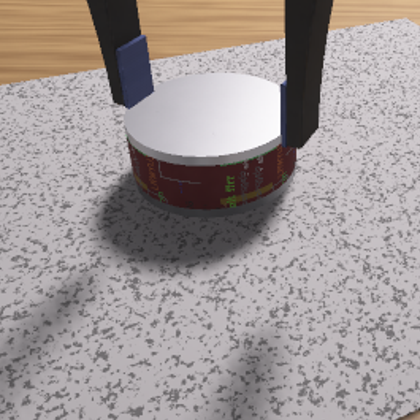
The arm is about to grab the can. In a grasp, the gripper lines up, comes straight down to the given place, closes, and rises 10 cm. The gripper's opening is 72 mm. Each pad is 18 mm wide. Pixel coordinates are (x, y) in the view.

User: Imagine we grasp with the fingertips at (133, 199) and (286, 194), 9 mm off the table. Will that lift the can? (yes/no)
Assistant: no
